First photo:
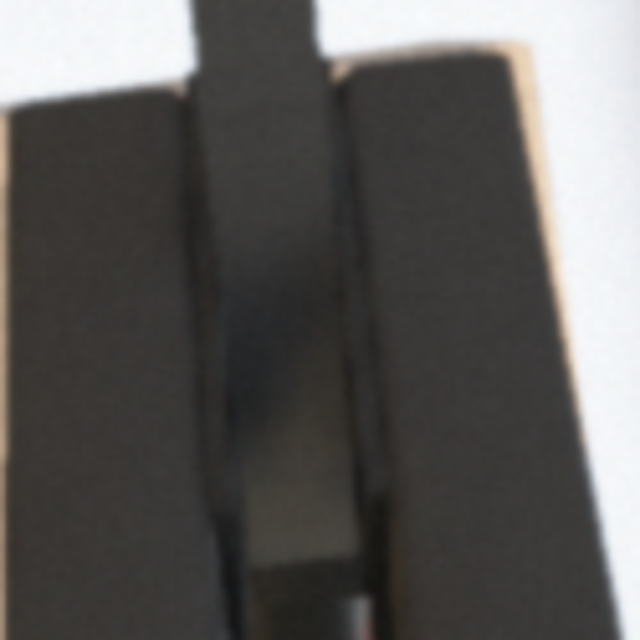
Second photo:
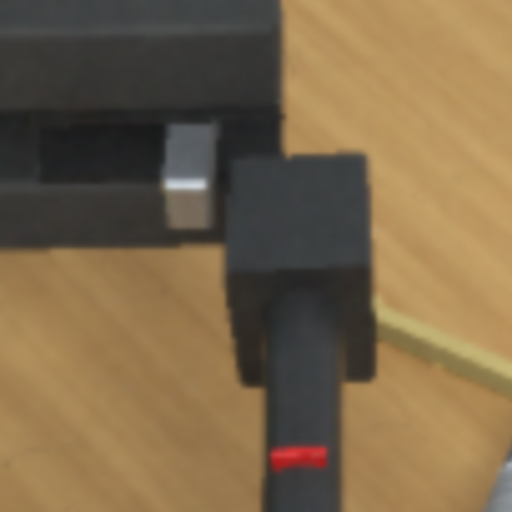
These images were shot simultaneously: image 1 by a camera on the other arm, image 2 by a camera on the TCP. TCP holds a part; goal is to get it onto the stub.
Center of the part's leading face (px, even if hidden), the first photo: (275, 366)
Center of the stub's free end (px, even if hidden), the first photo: (301, 530)
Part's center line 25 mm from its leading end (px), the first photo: (299, 609)
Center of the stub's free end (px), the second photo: (187, 208)
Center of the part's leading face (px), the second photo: (303, 215)
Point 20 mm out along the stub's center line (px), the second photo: (175, 379)
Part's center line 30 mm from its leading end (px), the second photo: (303, 486)
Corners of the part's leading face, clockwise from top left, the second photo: (227, 156), (368, 148), (372, 269), (244, 275)
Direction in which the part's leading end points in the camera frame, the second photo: [0.00, -0.84, 0.55]
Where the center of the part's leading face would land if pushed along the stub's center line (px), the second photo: (303, 214)
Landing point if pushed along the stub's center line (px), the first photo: (275, 365)

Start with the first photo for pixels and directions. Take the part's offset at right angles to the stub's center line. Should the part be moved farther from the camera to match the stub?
No

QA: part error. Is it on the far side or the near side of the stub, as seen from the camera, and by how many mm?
Far side, 10.0 mm

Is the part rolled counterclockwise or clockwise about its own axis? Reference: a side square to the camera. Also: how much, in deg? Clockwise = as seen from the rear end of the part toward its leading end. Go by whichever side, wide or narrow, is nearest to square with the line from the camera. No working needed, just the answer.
Counterclockwise, 4 degrees

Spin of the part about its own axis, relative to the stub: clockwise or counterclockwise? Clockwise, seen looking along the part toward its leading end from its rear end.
Counterclockwise

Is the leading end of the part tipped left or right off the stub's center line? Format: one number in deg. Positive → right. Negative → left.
0

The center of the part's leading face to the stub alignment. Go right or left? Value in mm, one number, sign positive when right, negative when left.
0.6
